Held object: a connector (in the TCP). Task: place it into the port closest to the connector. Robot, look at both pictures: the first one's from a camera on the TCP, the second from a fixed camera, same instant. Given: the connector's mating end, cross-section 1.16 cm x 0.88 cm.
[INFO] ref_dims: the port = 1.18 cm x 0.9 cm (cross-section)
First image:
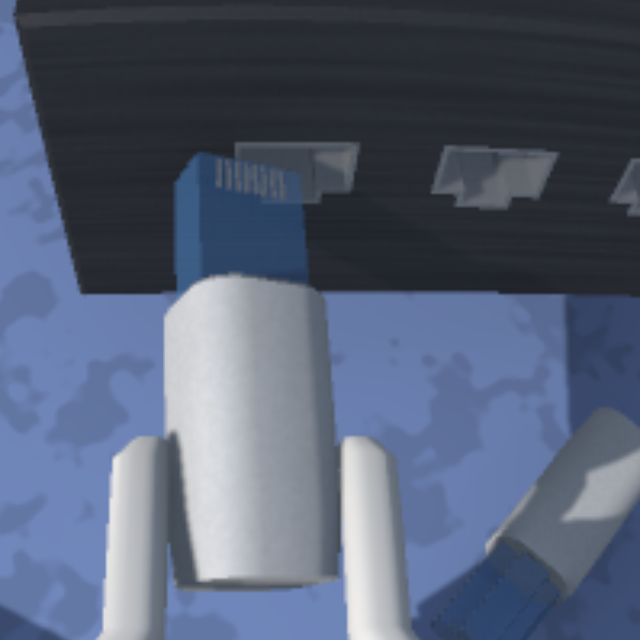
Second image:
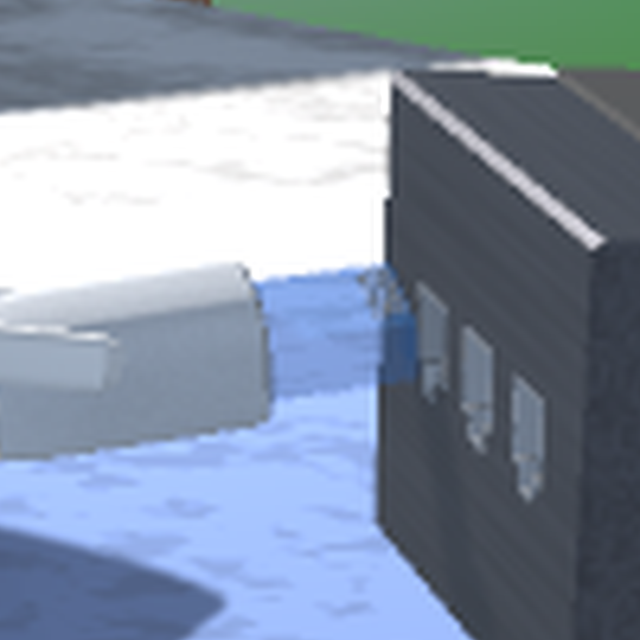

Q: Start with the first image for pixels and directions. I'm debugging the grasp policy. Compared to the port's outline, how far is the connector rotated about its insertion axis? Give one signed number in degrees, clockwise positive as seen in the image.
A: 23°
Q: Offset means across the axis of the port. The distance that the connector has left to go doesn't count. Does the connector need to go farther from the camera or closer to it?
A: Farther from the camera, by 1 mm.
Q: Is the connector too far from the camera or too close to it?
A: Too close to the camera, by 1 mm.
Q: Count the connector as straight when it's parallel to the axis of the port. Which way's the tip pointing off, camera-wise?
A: Toward the camera.
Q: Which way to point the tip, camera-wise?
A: Away from the camera.
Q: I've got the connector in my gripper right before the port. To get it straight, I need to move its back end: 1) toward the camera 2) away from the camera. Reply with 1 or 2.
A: 1
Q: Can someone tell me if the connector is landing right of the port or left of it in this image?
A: It's landing left of it.
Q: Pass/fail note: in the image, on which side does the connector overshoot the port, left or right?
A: Left
